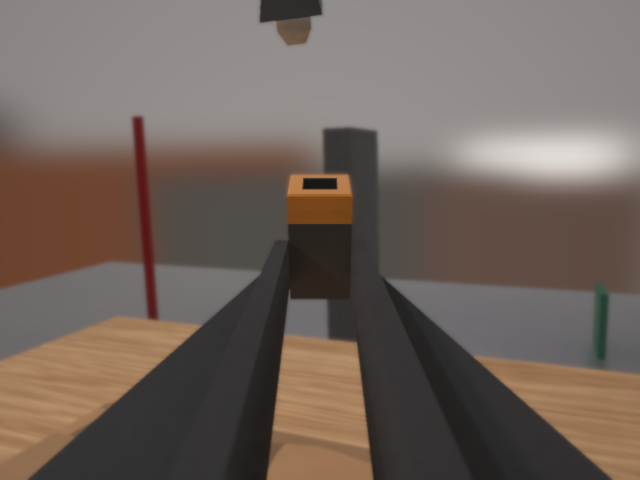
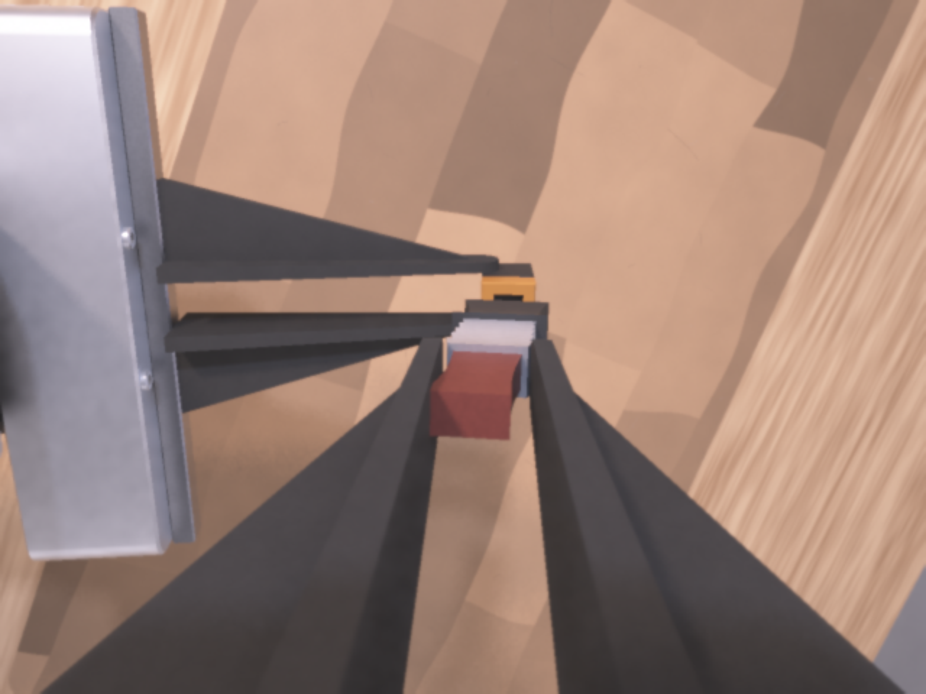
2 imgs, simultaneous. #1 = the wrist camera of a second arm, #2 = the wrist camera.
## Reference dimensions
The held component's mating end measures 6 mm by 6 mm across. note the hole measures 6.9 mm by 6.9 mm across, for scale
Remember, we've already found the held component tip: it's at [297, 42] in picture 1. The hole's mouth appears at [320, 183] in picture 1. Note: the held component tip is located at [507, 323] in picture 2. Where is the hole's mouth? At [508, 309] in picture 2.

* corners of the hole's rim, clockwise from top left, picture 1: [303, 178], [336, 178], [337, 189], [302, 189]
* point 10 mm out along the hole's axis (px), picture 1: [320, 135]
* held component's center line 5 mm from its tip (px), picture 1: [293, 13]
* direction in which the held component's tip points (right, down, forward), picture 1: [0.12, 0.86, 0.50]
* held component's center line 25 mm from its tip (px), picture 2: [497, 345]
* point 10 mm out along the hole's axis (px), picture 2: [508, 320]
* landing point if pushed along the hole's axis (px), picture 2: [505, 291]
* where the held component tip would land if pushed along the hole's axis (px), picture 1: [299, 184]
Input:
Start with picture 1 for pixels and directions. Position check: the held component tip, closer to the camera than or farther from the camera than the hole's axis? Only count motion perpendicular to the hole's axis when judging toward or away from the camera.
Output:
closer
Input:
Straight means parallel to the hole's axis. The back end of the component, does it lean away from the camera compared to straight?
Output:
No
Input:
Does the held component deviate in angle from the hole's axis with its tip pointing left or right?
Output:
right
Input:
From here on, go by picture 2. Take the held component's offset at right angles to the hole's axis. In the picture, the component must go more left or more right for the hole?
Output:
More right
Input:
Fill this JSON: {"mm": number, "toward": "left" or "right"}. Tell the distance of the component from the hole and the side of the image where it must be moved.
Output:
{"mm": 0.7, "toward": "right"}
